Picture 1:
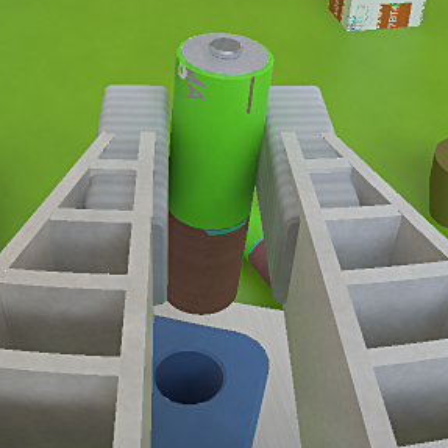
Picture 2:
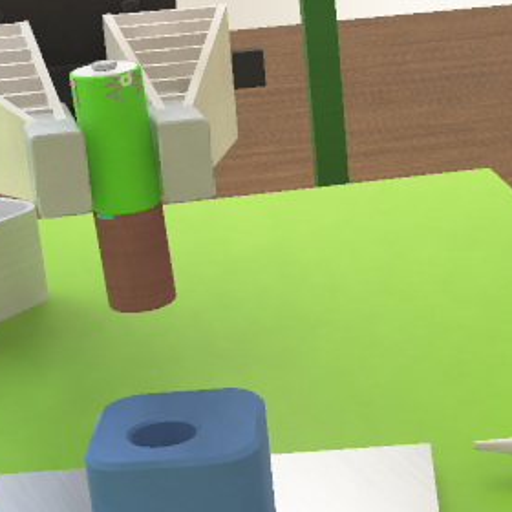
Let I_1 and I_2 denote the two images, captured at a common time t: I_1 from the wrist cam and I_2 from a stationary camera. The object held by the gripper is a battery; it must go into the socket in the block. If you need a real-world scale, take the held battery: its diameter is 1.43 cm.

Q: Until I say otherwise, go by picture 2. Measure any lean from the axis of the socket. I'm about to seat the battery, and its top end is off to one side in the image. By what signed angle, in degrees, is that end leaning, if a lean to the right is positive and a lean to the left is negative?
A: -2°
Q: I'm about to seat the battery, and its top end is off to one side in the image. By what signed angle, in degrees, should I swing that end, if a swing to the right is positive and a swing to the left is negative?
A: 2°
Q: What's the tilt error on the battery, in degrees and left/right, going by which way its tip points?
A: 2° right
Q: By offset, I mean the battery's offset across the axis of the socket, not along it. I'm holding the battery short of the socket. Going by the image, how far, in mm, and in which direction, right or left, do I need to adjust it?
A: 1 mm, right
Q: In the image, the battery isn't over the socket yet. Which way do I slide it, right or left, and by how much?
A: Right, 1 mm
